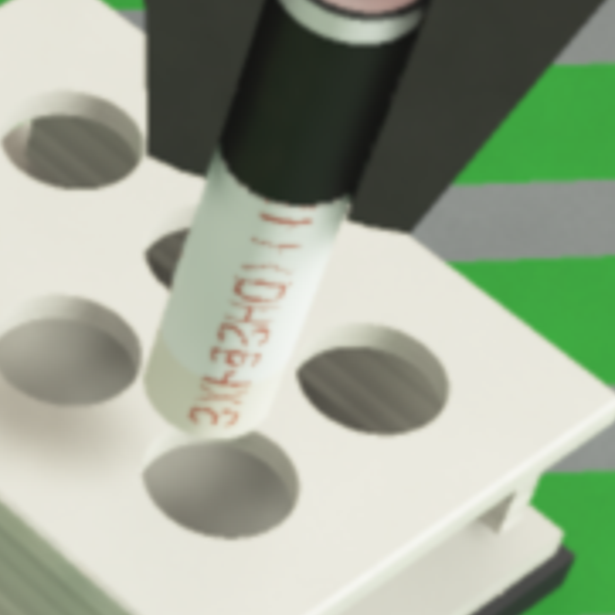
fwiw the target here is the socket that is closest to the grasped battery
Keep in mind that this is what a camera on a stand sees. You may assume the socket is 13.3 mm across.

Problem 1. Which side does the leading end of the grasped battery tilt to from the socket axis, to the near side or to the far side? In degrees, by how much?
far side, 4 degrees
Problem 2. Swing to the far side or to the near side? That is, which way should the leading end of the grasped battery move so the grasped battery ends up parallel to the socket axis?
near side
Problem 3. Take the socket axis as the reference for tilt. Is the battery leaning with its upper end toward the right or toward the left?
Its upper end is leaning toward the right.
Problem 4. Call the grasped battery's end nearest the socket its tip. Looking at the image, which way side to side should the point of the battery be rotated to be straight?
Right
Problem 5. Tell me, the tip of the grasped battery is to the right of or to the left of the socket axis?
left
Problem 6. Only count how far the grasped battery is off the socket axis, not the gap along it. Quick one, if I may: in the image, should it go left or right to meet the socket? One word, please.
right
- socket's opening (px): (221, 478)
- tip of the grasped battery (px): (206, 390)
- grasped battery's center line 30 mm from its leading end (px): (304, 115)
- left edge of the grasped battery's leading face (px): (146, 372)
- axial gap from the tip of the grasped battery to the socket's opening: 9.3 mm
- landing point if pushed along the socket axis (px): (184, 469)
